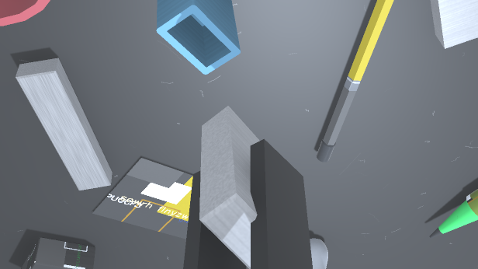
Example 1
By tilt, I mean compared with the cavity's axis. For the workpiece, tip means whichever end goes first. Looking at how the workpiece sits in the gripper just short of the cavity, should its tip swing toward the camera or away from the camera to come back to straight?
Its tip should swing 22° toward the camera.
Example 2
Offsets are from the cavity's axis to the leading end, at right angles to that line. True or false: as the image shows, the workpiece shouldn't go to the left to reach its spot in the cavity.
False
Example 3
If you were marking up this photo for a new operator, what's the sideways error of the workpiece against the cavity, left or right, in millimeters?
Right, 8 mm
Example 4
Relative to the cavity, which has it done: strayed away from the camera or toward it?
away
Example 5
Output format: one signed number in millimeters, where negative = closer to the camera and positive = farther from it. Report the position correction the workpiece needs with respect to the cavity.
-11
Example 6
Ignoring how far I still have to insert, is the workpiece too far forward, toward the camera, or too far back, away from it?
It's too far back.
